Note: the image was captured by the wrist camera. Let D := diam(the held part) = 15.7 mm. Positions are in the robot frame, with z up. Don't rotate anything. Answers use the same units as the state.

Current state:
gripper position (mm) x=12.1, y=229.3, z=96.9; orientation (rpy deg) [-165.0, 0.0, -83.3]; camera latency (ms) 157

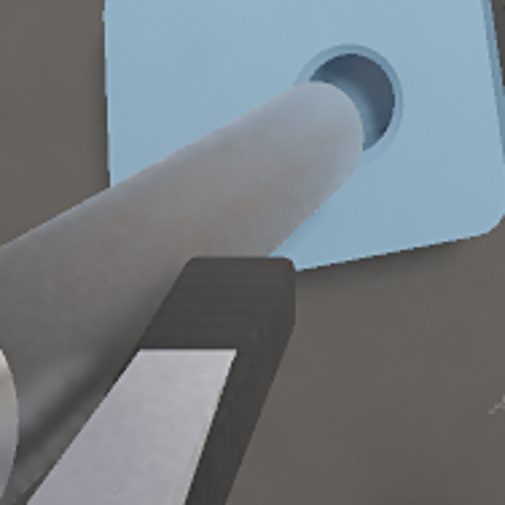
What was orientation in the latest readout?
[-165.0, 0.0, -83.3]
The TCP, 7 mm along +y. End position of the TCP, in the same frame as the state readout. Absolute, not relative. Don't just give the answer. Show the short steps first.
Now at x=12.1, y=229.3, z=96.9
Move by x=0.0, y=7.0, z=0.0
x: 12.1 + 0.0 = 12.1
y: 229.3 + 7.0 = 236.3
z: 96.9 + 0.0 = 96.9
So: x=12.1, y=236.3, z=96.9
